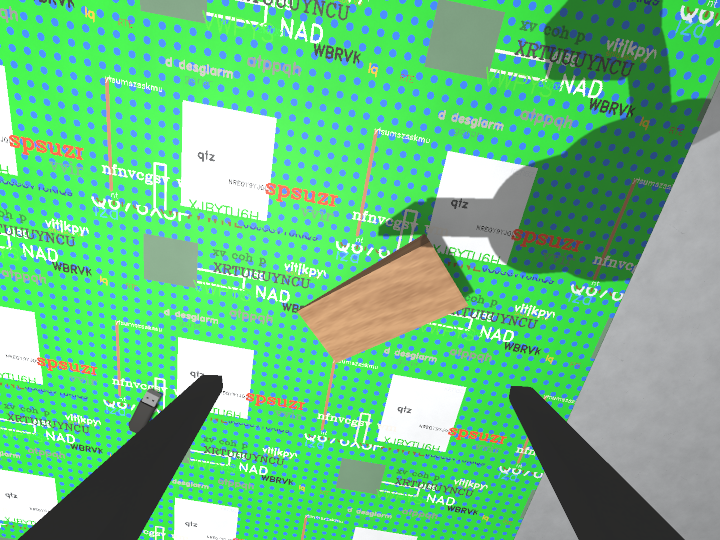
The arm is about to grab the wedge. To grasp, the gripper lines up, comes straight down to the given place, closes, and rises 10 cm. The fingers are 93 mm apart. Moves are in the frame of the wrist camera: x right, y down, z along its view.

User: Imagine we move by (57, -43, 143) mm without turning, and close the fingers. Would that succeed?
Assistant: No.

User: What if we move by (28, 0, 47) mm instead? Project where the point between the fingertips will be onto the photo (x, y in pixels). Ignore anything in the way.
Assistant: (423, 352)

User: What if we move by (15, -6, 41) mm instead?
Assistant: (397, 342)

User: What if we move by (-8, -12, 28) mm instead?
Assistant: (344, 332)

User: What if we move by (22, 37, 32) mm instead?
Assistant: (417, 449)
